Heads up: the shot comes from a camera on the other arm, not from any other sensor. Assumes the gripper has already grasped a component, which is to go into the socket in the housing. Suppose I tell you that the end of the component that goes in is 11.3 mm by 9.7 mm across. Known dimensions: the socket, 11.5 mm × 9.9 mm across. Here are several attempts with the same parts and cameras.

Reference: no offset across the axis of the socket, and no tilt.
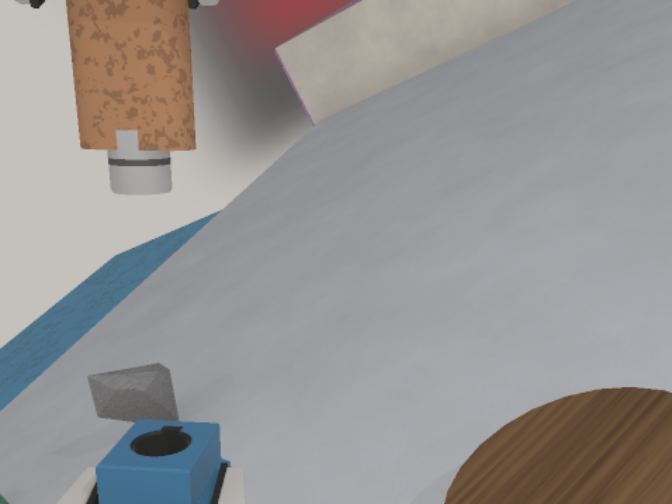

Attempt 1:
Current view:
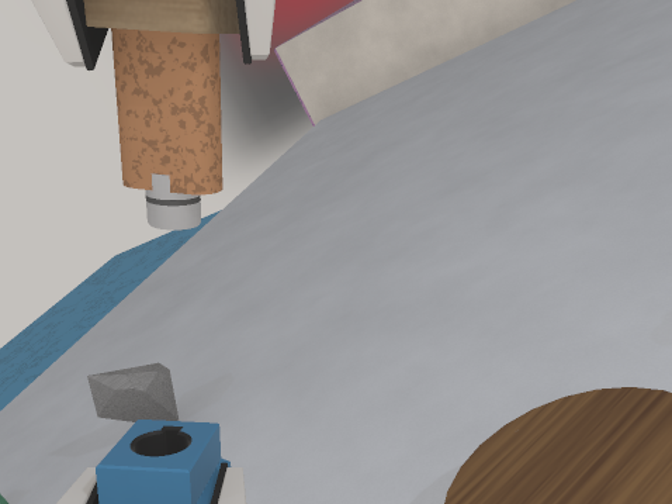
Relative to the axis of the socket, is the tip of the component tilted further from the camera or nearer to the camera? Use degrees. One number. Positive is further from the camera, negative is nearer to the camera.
6
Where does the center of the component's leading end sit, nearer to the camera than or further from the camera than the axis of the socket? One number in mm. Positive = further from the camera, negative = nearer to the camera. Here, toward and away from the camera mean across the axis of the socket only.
13
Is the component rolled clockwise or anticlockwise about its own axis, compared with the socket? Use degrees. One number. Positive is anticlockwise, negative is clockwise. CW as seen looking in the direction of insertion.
-8
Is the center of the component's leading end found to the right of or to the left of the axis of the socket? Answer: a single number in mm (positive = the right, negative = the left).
5
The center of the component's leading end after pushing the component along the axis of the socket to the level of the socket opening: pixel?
(186,412)

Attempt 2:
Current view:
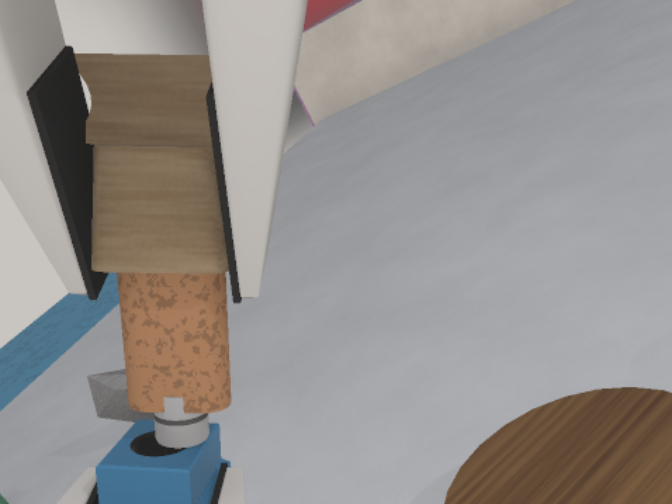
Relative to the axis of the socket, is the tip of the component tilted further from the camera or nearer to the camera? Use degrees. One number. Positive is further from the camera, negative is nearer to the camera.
0
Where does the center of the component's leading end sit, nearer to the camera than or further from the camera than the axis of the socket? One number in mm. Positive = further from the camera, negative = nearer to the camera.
0
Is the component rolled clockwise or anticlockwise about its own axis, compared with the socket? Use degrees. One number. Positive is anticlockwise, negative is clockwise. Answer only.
4
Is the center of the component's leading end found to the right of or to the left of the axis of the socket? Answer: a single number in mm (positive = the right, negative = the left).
4
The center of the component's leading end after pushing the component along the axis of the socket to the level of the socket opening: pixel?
(183,440)

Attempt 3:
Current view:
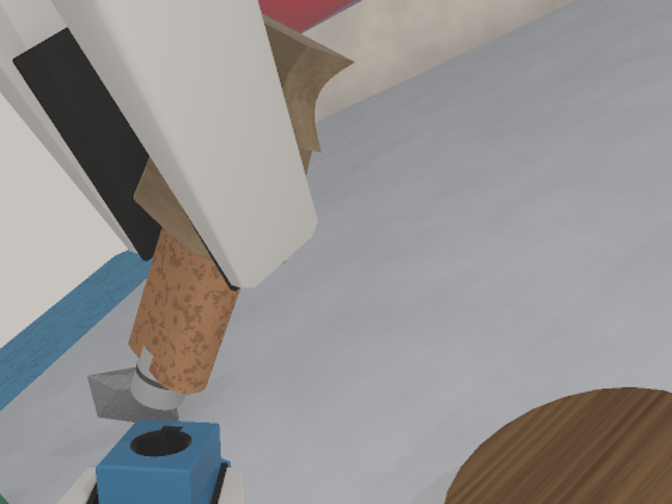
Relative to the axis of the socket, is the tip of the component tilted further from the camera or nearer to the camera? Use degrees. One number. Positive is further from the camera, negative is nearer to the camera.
13
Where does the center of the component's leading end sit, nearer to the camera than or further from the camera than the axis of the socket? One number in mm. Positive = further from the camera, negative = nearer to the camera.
0
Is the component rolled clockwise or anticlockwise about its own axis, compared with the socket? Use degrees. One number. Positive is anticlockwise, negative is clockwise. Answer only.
-42
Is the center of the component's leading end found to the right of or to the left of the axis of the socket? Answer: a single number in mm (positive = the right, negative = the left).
0
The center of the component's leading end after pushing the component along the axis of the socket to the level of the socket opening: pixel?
(160,442)
